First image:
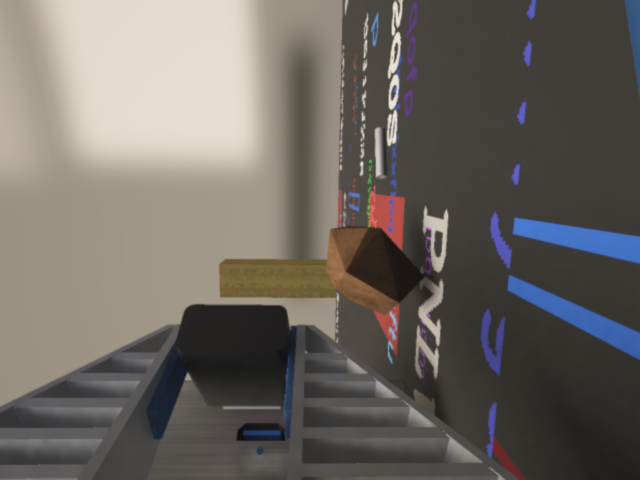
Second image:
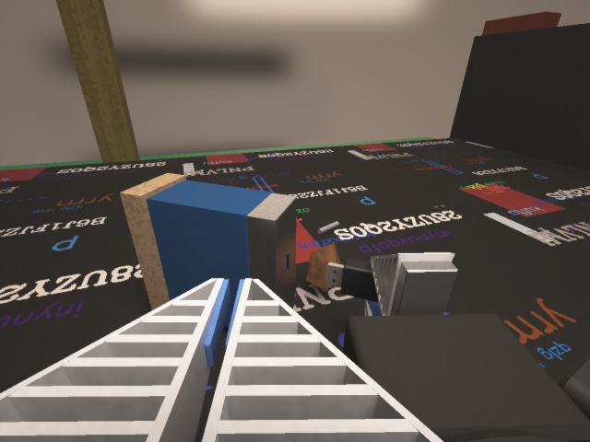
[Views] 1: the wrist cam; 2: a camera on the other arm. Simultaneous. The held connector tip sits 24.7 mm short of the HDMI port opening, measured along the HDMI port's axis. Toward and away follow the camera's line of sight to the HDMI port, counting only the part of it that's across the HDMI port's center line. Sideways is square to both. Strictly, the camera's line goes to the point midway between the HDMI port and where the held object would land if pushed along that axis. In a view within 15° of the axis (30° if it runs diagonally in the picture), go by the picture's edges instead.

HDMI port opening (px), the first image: [261, 431]
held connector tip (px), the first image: [253, 400]
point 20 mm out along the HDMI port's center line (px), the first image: [255, 407]
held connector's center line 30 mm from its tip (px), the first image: [237, 342]
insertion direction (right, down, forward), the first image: [-0.03, 0.67, 0.74]
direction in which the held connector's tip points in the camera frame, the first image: [-0.03, 0.67, 0.74]
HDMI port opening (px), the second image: [287, 264]
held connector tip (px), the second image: [327, 272]
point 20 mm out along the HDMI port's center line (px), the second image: [319, 271]
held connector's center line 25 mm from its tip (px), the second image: [372, 281]
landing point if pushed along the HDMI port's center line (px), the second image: [287, 264]
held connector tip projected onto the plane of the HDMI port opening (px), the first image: [261, 431]
